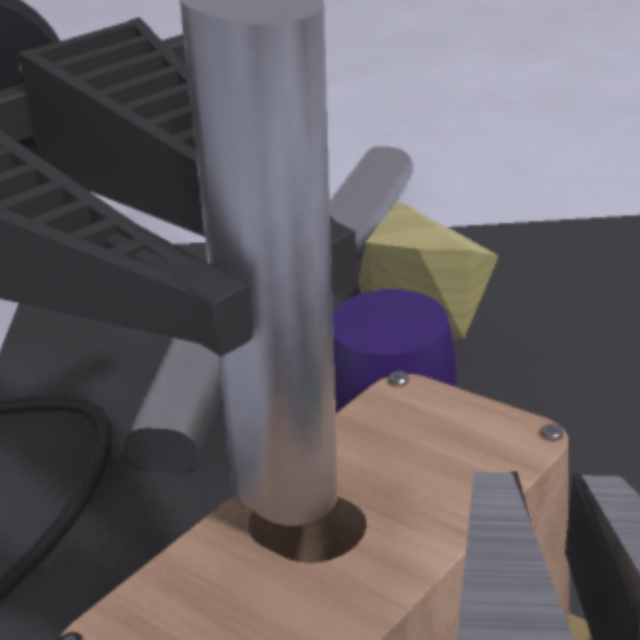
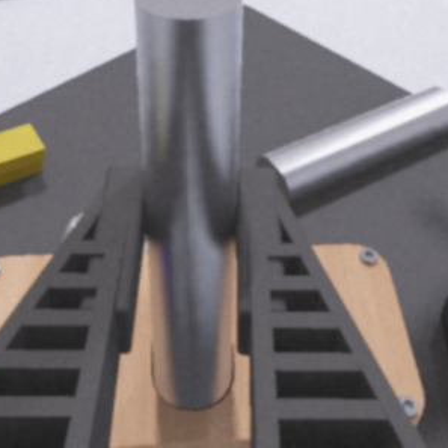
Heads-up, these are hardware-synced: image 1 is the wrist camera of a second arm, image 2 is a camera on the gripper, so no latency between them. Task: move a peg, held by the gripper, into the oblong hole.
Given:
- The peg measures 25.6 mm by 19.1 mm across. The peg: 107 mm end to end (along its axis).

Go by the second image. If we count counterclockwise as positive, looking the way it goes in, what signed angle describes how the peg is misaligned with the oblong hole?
-5°

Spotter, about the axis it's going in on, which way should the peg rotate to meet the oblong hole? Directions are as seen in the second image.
Counterclockwise

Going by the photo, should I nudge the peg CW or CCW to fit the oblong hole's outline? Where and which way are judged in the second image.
Nudge it 5° CCW.

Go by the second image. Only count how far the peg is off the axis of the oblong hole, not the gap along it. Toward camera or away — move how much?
5.6 mm away from the camera.

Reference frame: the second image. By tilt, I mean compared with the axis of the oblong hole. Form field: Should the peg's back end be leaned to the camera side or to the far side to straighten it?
The back end should be leaned 7° to the camera side.

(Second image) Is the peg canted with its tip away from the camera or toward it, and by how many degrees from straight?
Tip toward the camera, 7°

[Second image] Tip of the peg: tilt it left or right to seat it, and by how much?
Left by 2°
